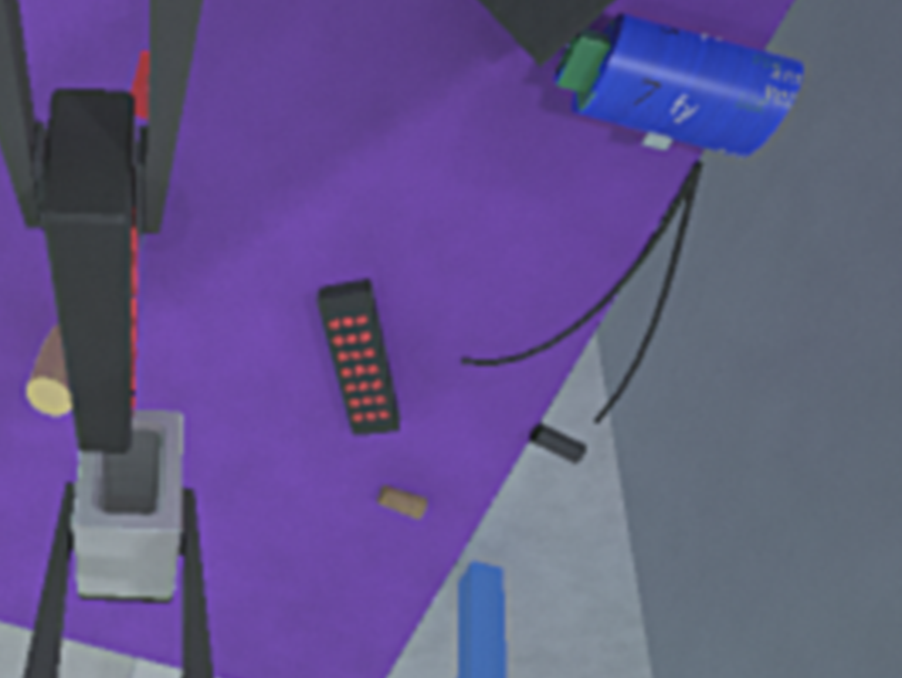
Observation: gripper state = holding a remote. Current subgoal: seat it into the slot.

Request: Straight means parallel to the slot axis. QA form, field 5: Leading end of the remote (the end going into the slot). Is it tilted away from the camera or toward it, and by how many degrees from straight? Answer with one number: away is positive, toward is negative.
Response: 16°

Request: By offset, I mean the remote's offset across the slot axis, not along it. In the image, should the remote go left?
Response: No

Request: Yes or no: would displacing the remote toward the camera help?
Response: Yes
